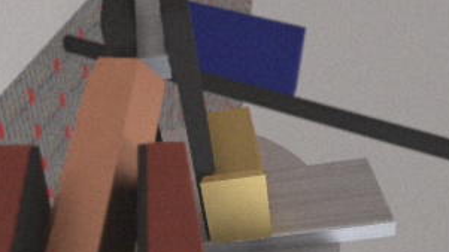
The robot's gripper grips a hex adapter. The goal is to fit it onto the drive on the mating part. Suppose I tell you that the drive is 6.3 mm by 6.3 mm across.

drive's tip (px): x=153, y=68
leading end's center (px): x=126, y=78
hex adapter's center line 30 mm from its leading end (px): x=90, y=234
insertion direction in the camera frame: [-0.02, -0.58, 0.81]
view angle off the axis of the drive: 41 deg
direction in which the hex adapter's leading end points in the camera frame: [0.18, -0.75, 0.64]
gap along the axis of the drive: 6.0 mm
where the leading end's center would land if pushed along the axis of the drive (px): x=126, y=57
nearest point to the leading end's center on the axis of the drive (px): x=154, y=89
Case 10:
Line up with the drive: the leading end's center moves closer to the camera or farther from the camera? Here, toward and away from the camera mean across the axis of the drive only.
farther
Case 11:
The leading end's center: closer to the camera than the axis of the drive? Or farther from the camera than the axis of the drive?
closer
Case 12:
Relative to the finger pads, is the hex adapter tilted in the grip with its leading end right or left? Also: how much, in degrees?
right, 10 deg
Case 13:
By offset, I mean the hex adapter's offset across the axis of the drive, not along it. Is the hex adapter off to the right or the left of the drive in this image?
The left
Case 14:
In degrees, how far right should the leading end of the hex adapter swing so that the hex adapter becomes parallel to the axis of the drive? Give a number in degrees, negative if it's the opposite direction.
-11
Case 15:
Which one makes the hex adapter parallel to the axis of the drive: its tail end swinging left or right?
right
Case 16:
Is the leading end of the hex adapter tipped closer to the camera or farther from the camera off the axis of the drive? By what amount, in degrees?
closer, 13 deg
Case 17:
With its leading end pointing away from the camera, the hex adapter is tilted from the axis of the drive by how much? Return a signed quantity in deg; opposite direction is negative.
-13
